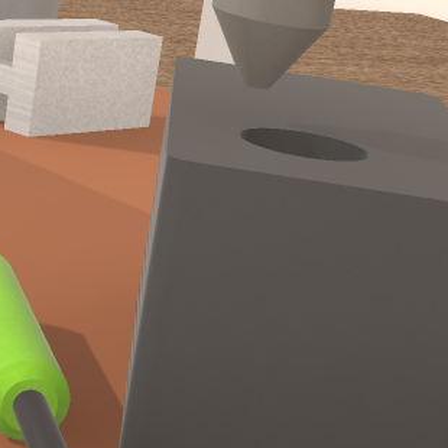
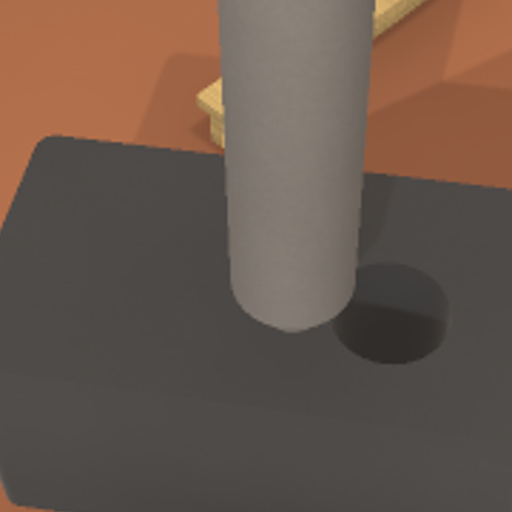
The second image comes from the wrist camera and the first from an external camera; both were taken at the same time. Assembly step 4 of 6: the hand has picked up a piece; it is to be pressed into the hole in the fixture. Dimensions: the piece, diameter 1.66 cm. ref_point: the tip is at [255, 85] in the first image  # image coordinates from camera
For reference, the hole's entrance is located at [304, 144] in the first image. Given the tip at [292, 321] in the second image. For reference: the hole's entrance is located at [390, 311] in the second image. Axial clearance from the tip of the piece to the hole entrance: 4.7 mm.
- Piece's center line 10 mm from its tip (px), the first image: [270, 15]
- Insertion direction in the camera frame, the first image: [-0.14, 0.94, 0.32]
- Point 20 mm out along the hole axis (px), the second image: [398, 225]
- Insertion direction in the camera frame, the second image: [0.00, 0.69, 0.73]
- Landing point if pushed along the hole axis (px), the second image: [292, 340]
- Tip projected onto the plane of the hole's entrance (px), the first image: [250, 118]
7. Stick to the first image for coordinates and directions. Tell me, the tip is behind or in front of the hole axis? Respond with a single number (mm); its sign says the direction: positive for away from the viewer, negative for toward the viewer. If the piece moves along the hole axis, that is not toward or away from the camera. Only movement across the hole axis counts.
12.6
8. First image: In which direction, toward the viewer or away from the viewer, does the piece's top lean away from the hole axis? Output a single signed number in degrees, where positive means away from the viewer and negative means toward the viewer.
0
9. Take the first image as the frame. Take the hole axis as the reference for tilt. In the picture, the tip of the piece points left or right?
left
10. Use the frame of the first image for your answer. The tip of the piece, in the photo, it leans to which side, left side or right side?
left
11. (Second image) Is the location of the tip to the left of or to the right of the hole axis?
Left
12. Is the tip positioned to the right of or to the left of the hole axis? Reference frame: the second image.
Left
